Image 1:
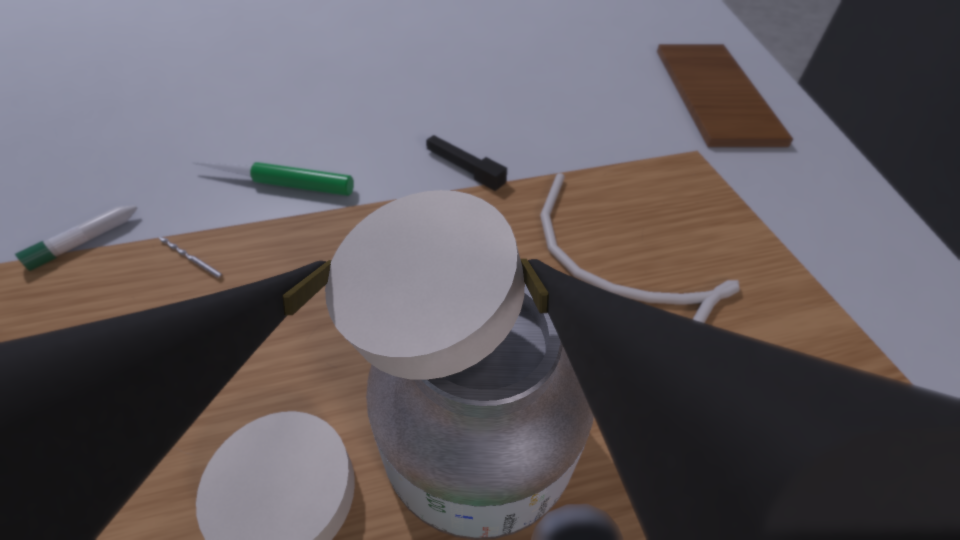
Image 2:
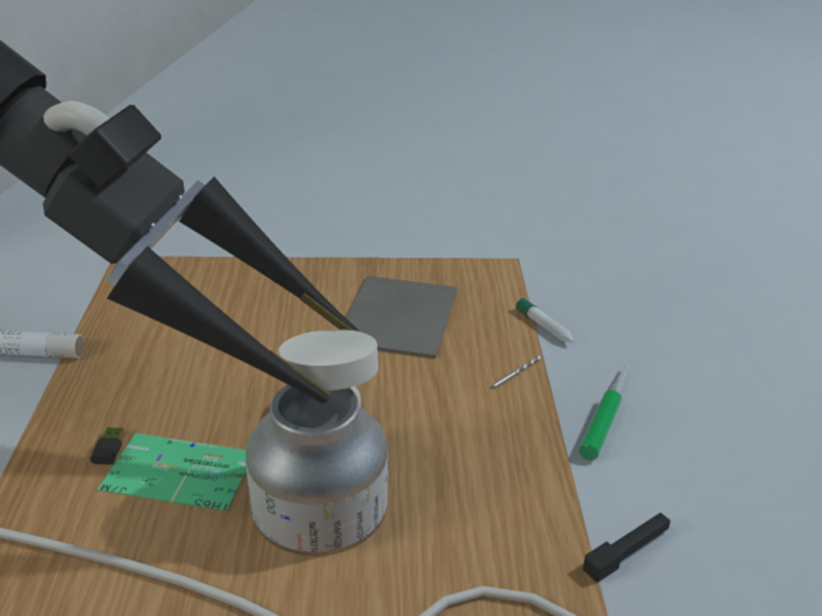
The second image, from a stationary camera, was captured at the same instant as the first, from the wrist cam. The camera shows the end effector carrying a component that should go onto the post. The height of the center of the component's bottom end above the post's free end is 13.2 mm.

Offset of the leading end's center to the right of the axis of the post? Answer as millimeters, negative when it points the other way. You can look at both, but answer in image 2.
10
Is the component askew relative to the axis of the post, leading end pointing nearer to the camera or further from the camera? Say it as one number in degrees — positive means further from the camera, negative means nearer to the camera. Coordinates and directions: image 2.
-15
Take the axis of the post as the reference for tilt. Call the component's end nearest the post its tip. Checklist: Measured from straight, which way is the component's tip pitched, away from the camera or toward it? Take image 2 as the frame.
The tip is pitched 15° toward the camera.
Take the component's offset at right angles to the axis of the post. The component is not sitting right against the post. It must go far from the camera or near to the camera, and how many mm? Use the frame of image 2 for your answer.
Near to the camera, by 13 mm.
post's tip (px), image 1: [483, 330]
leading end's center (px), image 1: [433, 292]
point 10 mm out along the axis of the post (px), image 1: [483, 311]
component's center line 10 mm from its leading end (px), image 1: [423, 275]
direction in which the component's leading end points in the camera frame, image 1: [0.22, 0.56, 0.80]
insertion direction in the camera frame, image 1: [-0.01, 0.66, 0.75]
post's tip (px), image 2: [314, 403]
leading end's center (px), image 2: [329, 370]
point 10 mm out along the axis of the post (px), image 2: [313, 390]
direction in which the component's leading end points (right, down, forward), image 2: [0.03, 0.94, 0.33]
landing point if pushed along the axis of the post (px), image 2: [330, 388]
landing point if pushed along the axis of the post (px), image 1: [435, 317]
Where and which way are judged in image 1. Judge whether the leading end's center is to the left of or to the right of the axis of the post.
left
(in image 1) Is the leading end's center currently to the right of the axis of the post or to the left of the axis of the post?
left
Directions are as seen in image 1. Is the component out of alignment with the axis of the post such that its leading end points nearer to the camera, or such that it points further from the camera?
further
